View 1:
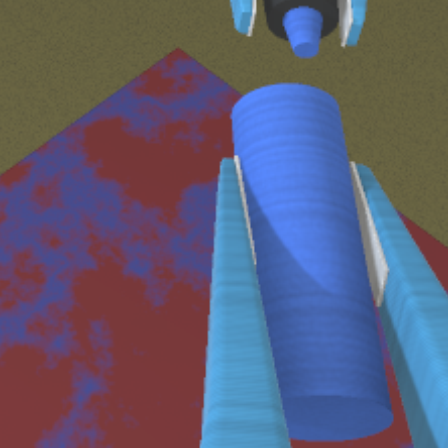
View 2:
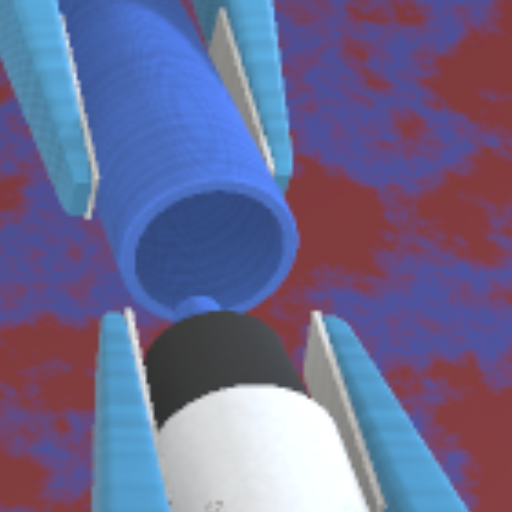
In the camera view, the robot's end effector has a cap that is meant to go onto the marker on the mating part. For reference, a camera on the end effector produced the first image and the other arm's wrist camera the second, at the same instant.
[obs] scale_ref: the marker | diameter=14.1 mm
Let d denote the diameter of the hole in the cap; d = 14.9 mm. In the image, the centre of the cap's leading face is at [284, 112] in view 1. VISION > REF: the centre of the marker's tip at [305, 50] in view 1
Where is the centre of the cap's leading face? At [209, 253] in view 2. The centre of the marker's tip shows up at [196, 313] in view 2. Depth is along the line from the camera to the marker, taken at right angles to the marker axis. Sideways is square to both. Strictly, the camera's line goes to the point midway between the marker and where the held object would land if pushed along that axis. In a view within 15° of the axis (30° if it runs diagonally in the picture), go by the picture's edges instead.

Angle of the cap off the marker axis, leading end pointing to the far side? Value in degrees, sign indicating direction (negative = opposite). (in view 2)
-0.8

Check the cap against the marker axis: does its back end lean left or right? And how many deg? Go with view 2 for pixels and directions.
2.9° left

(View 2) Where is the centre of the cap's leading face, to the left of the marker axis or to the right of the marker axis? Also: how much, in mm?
3.0 mm right

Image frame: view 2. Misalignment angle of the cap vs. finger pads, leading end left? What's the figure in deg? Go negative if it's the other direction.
0.0

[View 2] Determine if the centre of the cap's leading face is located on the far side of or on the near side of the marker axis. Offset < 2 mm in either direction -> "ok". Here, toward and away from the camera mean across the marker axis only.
far side
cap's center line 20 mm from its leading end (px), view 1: [299, 223]
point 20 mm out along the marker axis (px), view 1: [317, 148]
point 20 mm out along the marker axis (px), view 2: [153, 181]
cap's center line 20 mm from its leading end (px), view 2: [159, 139]
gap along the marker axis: 11.7 mm
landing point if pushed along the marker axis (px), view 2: [237, 334]
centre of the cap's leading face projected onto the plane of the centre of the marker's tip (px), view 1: [279, 57]
